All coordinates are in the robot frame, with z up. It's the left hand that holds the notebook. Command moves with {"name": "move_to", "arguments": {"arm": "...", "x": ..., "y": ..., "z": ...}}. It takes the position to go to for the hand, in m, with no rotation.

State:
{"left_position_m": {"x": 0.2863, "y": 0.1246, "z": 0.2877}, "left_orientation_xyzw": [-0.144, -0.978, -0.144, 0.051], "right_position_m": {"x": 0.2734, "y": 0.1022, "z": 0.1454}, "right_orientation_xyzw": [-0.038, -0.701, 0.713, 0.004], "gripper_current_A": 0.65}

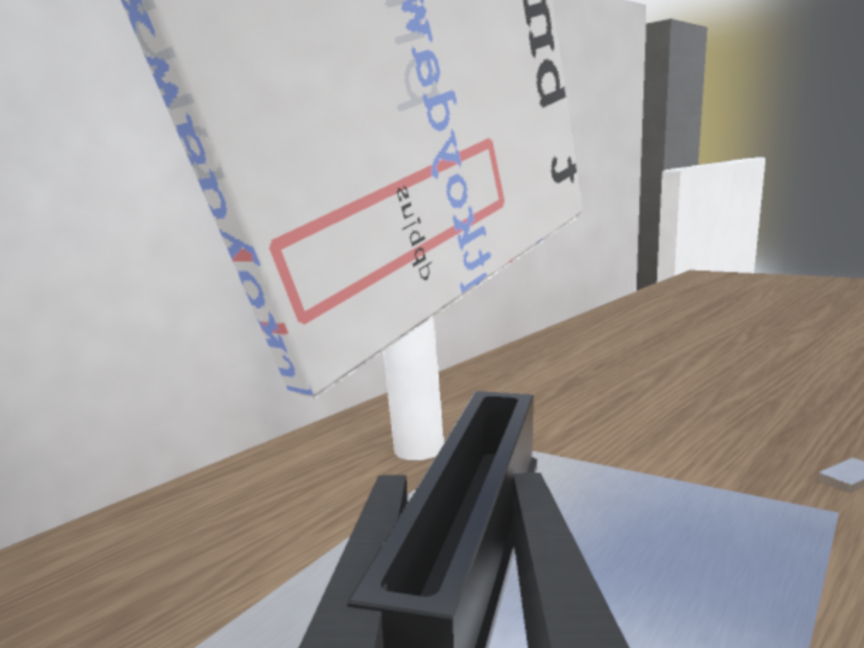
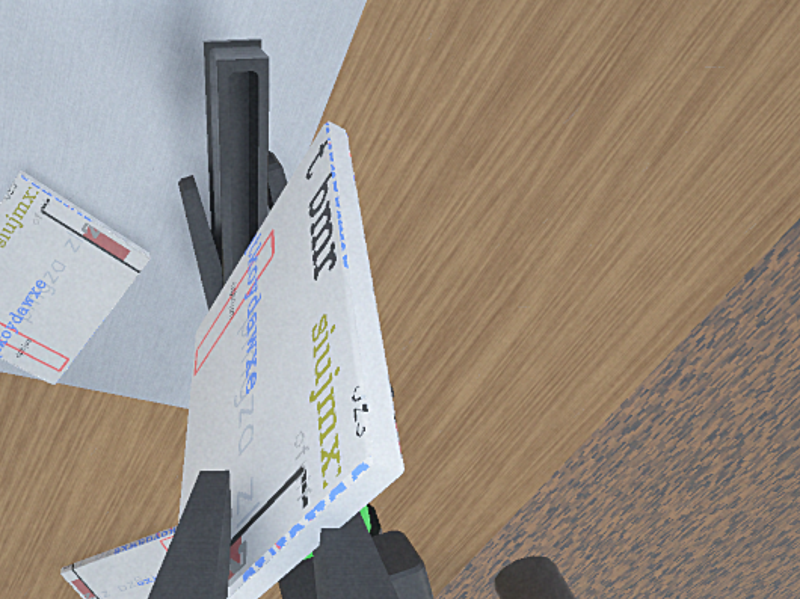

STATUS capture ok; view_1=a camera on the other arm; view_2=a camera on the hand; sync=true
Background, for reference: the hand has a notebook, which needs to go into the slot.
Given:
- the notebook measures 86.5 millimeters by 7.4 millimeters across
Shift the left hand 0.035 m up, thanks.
{"name": "move_to", "arguments": {"arm": "left", "x": 0.2863, "y": 0.1246, "z": 0.3227}}
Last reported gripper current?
0.65 A
